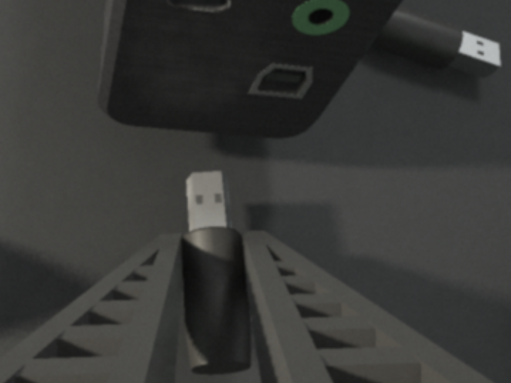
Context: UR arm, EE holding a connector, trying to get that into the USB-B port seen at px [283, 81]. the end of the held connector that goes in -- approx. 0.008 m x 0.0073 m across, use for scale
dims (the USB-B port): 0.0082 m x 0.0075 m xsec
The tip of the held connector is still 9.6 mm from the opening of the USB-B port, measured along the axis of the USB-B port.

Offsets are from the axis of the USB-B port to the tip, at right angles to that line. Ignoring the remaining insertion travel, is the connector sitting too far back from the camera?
Yes.
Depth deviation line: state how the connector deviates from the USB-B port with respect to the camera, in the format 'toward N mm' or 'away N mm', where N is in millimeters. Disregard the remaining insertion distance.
away 18.0 mm
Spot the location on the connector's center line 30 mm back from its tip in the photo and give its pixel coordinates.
(219, 341)
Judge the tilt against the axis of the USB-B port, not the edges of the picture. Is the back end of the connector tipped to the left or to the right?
right
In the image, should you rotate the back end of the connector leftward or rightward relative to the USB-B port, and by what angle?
Leftward, 2°
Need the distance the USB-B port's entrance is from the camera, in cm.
11.3 cm
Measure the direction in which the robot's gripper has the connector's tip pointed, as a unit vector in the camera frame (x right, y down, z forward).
[-0.06, -0.82, 0.57]
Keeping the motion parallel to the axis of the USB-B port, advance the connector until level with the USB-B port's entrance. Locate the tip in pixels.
(205, 136)
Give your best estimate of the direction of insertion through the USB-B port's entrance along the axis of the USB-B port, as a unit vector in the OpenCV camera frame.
[-0.03, -0.82, 0.57]
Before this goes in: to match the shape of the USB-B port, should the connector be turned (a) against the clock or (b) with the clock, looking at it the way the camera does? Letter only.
b
